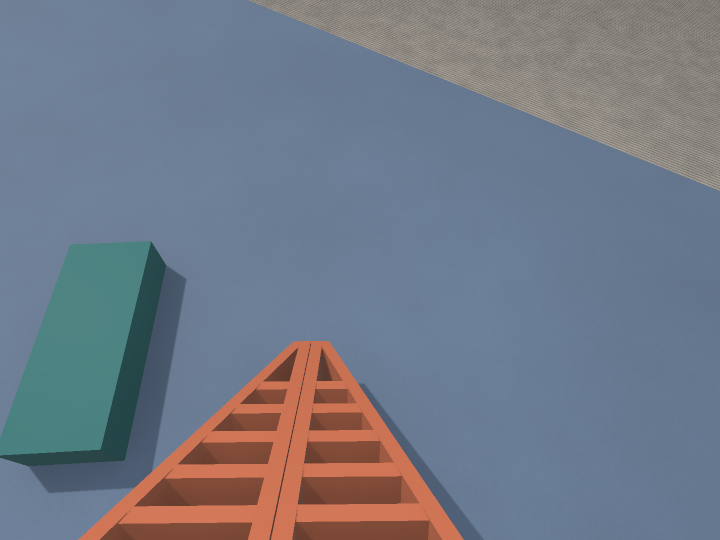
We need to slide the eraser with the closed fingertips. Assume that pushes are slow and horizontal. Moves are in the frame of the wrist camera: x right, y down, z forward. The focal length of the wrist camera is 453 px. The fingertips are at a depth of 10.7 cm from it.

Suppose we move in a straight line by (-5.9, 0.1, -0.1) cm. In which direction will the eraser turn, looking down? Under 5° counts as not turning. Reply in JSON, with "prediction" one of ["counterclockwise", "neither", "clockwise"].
{"prediction": "clockwise"}

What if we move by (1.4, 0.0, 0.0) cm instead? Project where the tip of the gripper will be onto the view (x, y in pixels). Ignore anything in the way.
(371, 367)

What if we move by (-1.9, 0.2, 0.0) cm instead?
(233, 374)
